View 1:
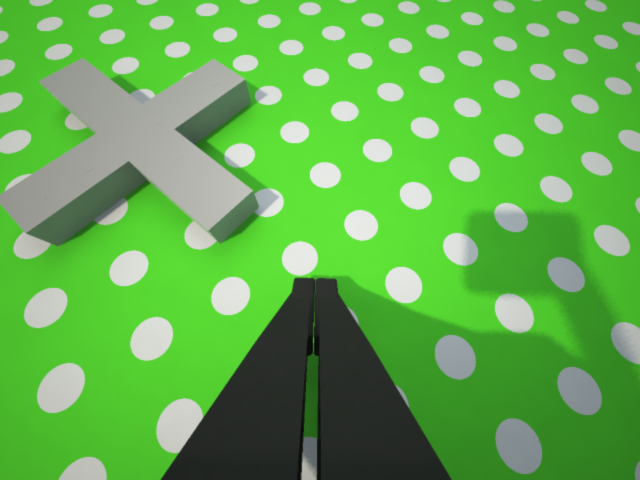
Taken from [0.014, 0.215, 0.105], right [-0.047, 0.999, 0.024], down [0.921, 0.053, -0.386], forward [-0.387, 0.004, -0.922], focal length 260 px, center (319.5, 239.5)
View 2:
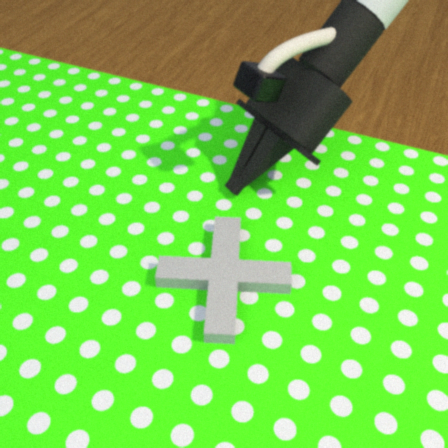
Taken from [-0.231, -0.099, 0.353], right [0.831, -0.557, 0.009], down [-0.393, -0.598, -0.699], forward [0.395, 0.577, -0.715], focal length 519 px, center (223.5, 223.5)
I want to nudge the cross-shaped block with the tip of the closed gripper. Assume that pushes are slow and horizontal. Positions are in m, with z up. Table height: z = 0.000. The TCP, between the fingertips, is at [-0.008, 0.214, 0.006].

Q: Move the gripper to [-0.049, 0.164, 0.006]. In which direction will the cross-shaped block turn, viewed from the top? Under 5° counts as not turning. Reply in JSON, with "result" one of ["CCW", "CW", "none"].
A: {"result": "none"}
